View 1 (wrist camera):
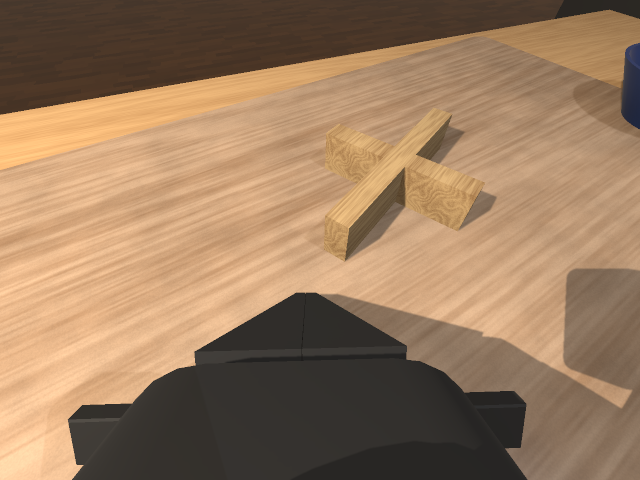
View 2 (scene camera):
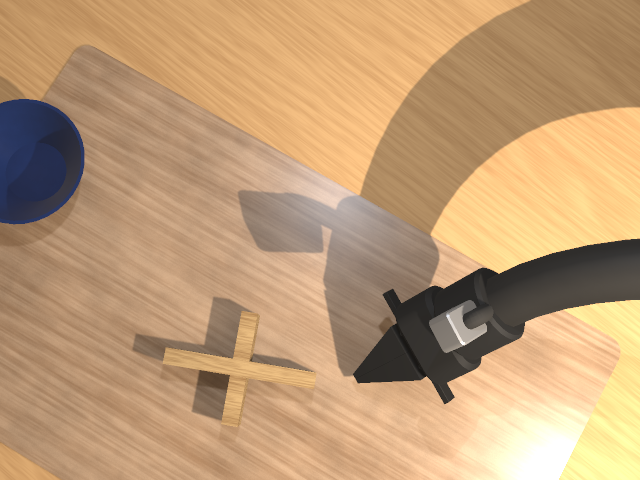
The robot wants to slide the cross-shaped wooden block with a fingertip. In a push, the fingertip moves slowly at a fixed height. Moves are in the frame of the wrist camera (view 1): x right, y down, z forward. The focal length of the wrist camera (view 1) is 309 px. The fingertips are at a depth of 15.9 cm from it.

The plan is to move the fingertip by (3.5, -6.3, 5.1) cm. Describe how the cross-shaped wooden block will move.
It slides, and turns clockwise by about 10° (seen from above).
